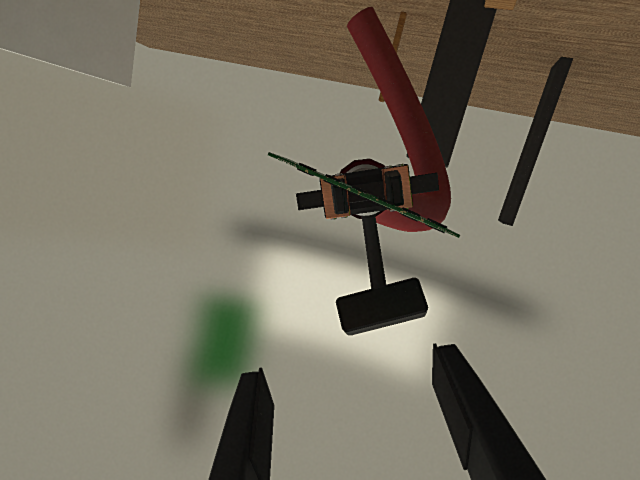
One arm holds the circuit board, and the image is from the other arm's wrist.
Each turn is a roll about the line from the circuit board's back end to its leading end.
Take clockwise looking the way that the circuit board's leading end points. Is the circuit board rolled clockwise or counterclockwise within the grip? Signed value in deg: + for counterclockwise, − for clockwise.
+32
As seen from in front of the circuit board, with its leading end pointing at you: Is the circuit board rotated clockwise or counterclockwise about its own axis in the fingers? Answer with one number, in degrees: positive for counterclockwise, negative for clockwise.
-32
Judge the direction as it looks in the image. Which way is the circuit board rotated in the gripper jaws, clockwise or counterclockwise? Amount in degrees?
clockwise, 32°
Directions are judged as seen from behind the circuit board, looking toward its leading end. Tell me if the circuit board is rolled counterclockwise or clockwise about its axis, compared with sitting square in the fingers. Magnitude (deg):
counterclockwise, 32°
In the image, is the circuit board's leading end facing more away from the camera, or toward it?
toward
